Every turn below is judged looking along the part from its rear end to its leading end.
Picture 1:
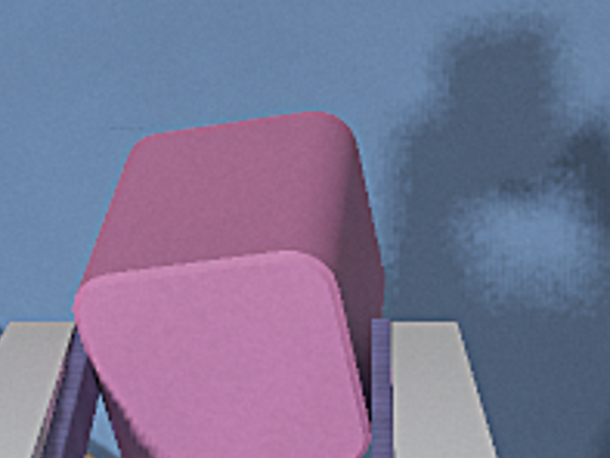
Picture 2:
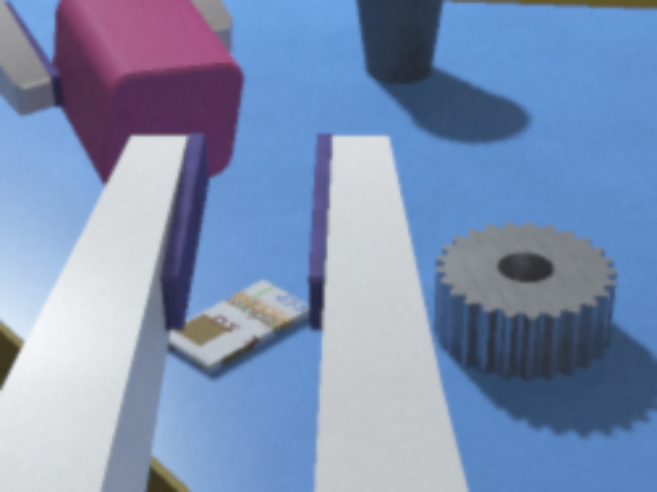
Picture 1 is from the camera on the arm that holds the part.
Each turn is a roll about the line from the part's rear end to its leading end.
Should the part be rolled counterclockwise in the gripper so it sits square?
No
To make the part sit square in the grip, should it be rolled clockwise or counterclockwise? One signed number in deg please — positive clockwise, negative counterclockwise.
11
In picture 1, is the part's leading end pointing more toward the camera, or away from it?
Away
